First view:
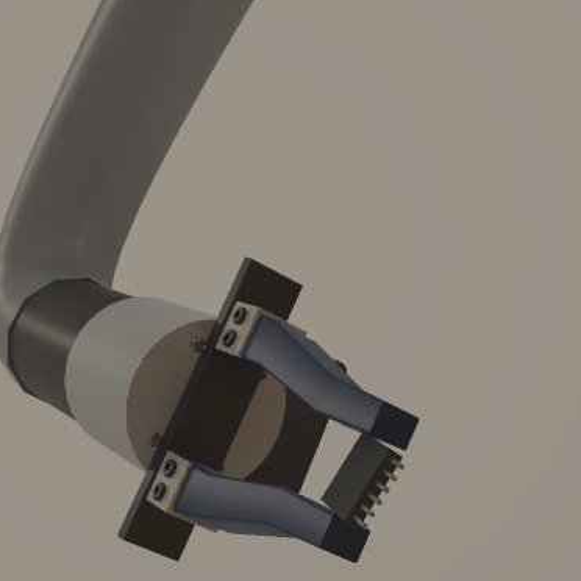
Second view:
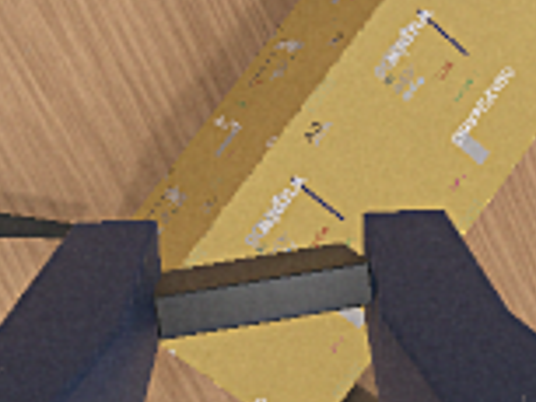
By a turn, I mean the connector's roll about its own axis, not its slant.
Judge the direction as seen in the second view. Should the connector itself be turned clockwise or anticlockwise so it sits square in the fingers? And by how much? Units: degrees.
Clockwise, 7 degrees
